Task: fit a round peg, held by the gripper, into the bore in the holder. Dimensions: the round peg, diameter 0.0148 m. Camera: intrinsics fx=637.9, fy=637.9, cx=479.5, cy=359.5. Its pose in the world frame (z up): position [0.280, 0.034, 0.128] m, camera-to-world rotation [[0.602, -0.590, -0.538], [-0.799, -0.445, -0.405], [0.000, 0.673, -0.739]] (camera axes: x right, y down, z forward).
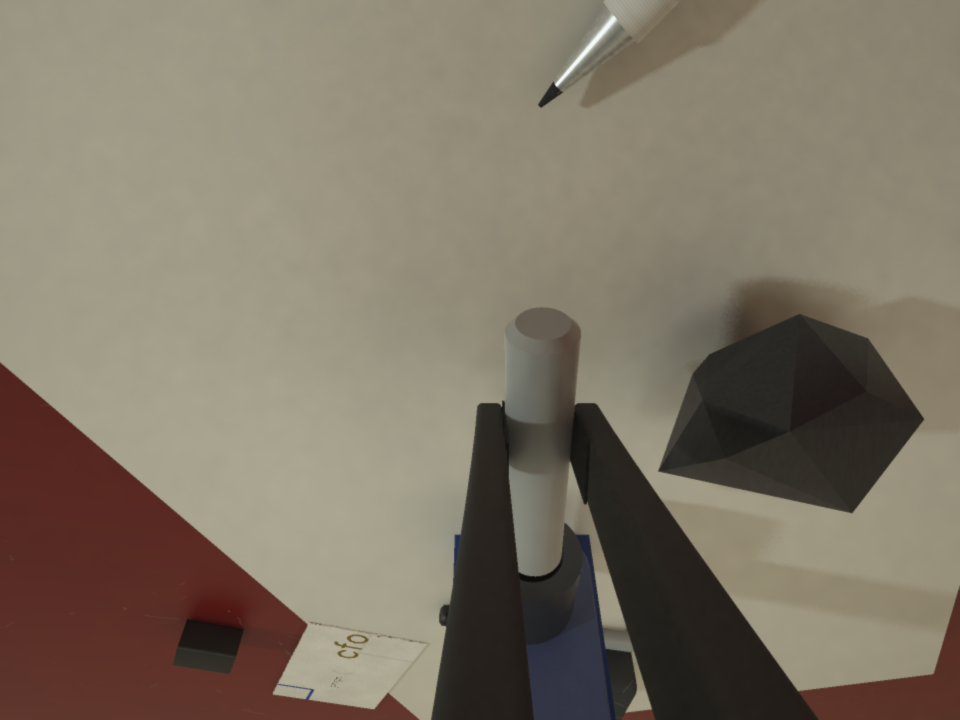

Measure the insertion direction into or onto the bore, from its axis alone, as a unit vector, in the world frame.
[-0.80, -0.60, 0.00]

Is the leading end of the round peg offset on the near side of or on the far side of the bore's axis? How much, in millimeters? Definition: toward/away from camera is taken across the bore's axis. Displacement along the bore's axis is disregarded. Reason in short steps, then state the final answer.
Tip at (533, 555), bore at (531, 552)
Gap along the axis ≈ 16.7 mm
Pushed straight in, it lands at (530, 586)
Its miss has a component of 34.0 px to the near side
Scale that way ≈ 3.12 px/mm
Offset = 34.0 / 3.12 = 10.9 mm
Answer: 10.9 mm to the near side

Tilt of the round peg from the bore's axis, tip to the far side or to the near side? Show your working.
If it were straight, the round peg would be seen about 31° from end-on
It's seen about 34° from end-on
Its rear end leans 34 - 31 = 3° to the far side, so its tip points to the near side
Answer: near side

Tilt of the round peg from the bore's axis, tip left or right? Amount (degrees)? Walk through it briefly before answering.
Tip at (533, 555)
50 mm back along its center line: (538, 422)
If it were straight, that would be at (546, 432)
The difference has a component of 8.5 px left
At about 4.64 px/mm, that's 8.5 / 4.64 = 1.8 mm
Its rear end leans asin(1.8 / 50) = 2° that way, so its tip points right
Answer: 2° right

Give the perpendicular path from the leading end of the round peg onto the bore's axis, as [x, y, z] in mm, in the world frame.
[0.6, -0.8, -10.9]

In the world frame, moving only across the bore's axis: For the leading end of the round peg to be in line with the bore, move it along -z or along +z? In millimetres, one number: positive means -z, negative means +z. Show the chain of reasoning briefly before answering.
Move right ≈ -0.6 mm, along [0.59, -0.79, 0.15]
Move to the far side ≈ 10.9 mm, along [0.09, -0.12, -0.99]
z: -0.6 × 0.15 + 10.9 × -0.99 = -10.9 mm
Answer: +10.9

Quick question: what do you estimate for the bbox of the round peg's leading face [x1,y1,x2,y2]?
[513, 538, 553, 573]

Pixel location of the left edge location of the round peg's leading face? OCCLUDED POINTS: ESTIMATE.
(513, 553)

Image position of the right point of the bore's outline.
(563, 557)

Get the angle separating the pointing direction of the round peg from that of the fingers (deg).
67
